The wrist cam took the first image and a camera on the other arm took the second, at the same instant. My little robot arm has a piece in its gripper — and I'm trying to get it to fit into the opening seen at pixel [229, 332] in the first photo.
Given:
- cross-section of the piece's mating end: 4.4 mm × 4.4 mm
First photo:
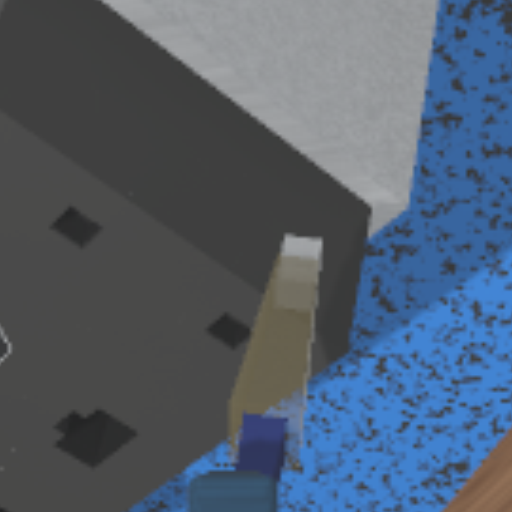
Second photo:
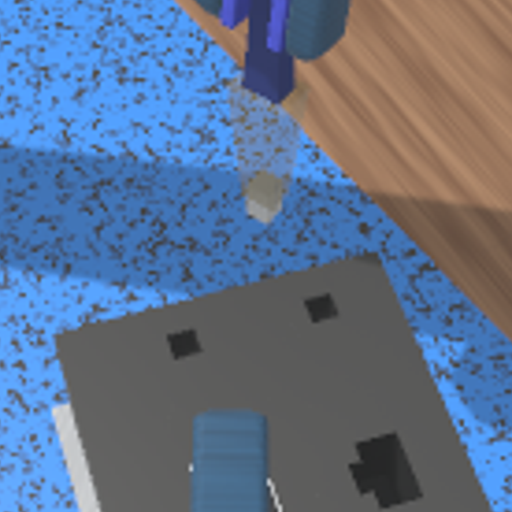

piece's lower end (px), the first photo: (303, 250)
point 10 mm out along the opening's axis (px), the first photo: (216, 388)
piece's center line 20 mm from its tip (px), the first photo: (277, 373)
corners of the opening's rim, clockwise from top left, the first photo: (205, 331), (226, 313), (254, 332), (233, 349)
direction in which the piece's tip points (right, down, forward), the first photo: [0.16, -0.80, 0.58]
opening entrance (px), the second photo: (321, 307)
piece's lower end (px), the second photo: (264, 211)
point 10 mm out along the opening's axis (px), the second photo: (325, 272)
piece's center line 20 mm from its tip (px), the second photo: (267, 130)
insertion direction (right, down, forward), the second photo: [0.00, 0.44, 0.90]
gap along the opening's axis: 2.9 mm
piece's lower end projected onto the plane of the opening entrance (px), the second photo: (264, 222)
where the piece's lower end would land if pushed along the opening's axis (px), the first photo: (306, 234)
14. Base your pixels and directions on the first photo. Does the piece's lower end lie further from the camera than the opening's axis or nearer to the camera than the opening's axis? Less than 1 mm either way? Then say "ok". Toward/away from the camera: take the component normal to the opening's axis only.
nearer
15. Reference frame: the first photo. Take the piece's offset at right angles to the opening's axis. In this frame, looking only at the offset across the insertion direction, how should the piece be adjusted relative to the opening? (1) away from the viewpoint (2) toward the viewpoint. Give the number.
1
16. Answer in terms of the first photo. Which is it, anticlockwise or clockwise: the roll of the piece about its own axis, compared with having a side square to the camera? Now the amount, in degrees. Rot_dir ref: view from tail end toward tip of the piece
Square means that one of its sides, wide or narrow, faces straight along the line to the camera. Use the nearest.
Can't tell exactly from this view: probably between 5° clockwise and 33° anticlockwise. I'd look again from closer, or from another side.
